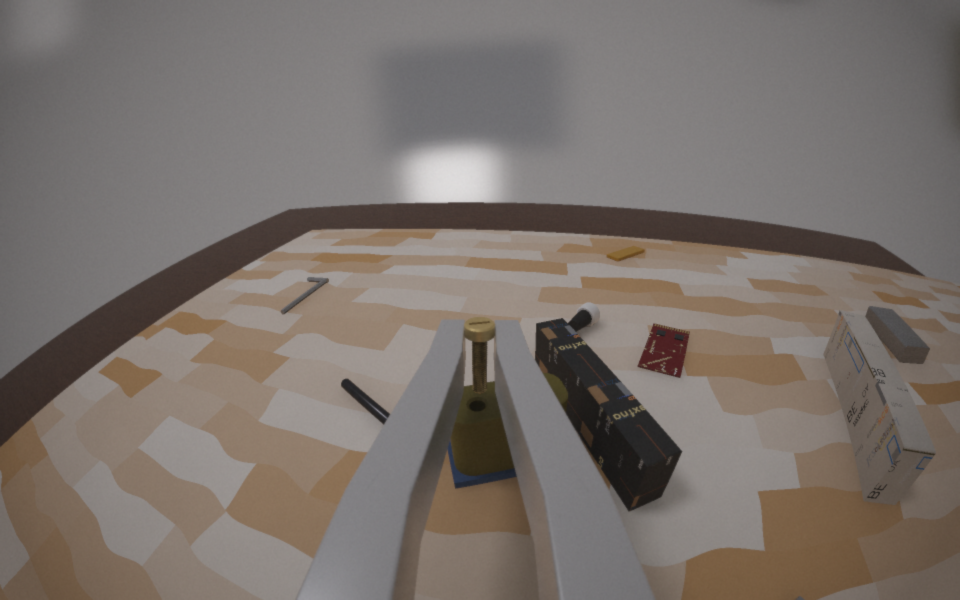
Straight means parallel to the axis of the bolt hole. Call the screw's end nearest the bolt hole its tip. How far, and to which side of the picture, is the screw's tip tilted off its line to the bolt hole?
3° to the left
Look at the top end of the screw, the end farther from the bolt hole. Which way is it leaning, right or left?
Right
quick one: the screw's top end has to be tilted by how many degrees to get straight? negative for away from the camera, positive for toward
+3°
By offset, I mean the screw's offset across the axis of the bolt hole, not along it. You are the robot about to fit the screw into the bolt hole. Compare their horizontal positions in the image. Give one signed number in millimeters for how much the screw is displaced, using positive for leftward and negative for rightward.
-1 mm
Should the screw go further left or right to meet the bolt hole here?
left
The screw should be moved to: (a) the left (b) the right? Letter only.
a
